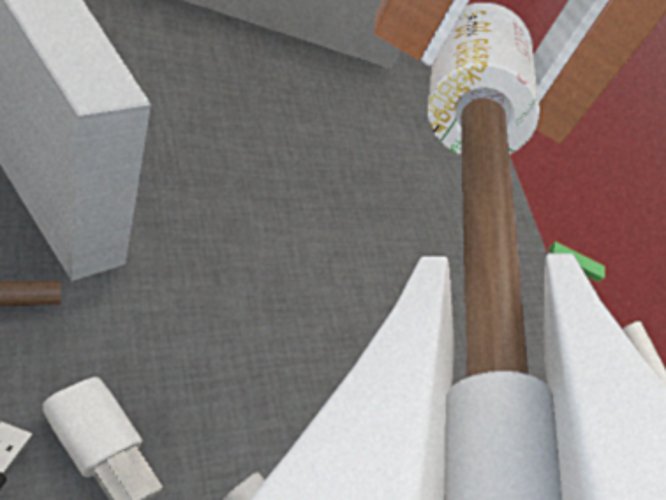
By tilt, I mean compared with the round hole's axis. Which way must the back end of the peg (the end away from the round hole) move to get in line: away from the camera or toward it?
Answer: Toward it
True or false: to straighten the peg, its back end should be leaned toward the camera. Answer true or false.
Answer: true
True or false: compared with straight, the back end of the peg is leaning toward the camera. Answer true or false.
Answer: false
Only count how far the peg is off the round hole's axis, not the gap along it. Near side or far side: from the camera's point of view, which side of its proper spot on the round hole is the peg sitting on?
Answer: Near side
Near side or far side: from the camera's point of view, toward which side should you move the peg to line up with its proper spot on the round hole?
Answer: Far side
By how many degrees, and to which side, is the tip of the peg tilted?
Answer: 2° to the left
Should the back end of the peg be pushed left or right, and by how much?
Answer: Left, 2°
